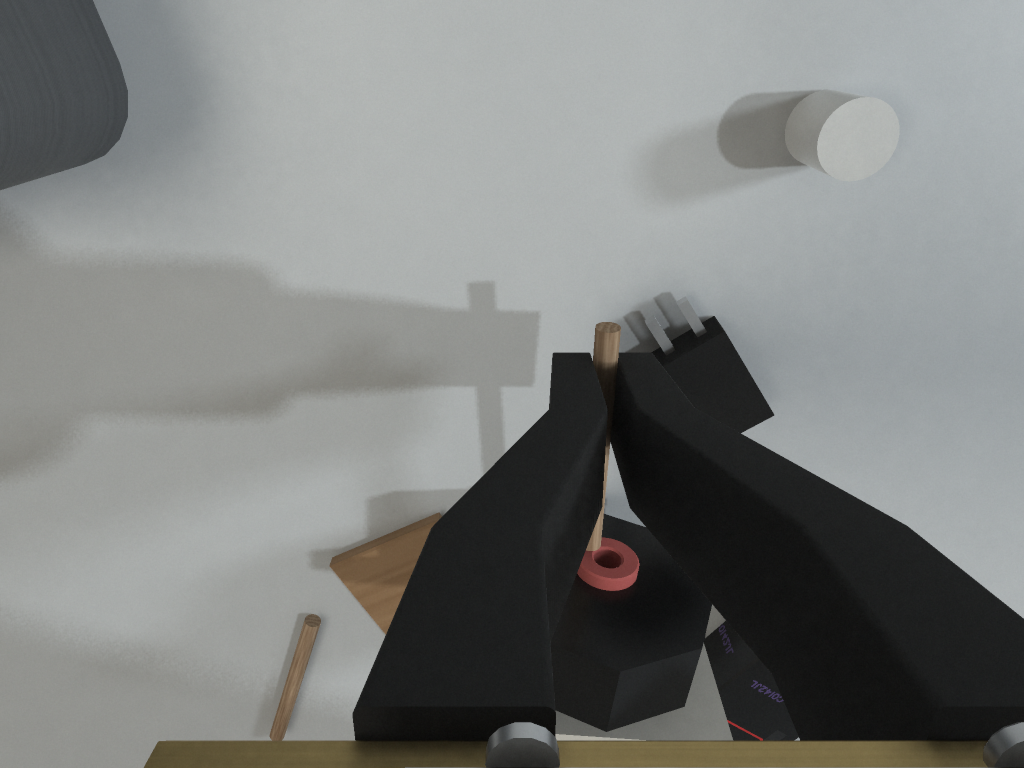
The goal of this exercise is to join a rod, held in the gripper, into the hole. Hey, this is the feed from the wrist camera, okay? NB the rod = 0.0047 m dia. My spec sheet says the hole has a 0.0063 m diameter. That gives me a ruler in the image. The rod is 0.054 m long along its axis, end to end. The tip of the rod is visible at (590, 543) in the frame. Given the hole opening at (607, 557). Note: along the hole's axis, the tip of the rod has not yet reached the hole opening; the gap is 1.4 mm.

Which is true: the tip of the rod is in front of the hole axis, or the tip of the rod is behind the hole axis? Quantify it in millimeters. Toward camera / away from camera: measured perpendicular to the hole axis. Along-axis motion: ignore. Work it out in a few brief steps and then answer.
Tip at (590, 543), hole at (607, 557)
Gap along the axis ≈ 1.4 mm
Pushed straight in, it lands at (589, 548)
Its miss has a component of 4.4 px away from the viewer
Scale that way ≈ 2.9 px/mm
Offset = 4.4 / 2.9 = 1.5 mm
Final answer: behind, 1.5 mm

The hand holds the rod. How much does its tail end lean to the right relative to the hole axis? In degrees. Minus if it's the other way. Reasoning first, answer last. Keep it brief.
Tip at (590, 543)
50 mm back along its center line: (606, 345)
If it were straight, that would be at (627, 339)
The difference has a component of 18.8 px to the left
At about 5.32 px/mm, that's 18.8 / 5.32 = 3.5 mm
Its tail end leans asin(3.5 / 50) = 4° that way, so its tip points to the right
Final answer: -4

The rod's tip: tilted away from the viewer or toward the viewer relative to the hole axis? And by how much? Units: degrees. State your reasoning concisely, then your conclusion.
If it were straight, the rod would be seen about 51° from end-on
It's seen about 47° from end-on
Its tail end leans 51 - 47 = 4° toward the viewer, so its tip points away from the viewer
Final answer: away, 4°

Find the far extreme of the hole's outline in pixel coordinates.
(609, 548)
